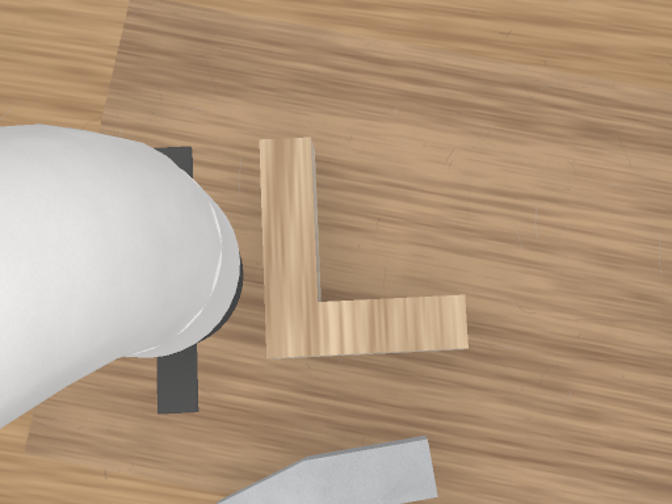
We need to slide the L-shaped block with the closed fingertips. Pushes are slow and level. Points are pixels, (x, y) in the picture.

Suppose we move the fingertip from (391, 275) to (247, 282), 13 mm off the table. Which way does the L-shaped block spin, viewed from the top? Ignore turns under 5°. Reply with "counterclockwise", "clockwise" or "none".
none
